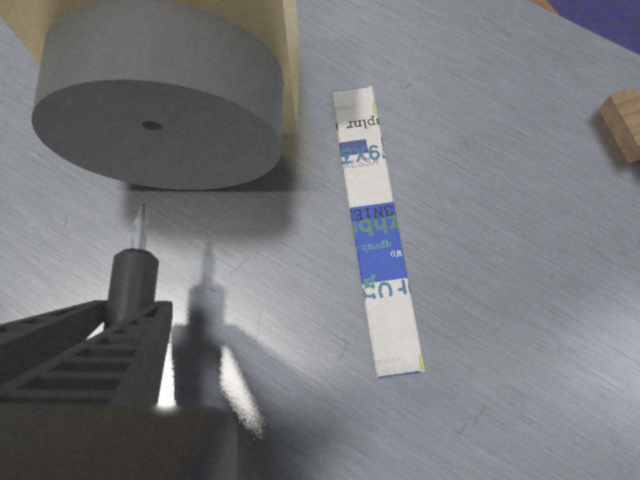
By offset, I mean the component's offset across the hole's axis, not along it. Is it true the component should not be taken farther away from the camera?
Yes

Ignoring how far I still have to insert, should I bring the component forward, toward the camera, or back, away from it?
I should bring it forward.

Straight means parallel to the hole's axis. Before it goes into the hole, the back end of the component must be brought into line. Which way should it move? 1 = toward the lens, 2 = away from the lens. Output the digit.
2
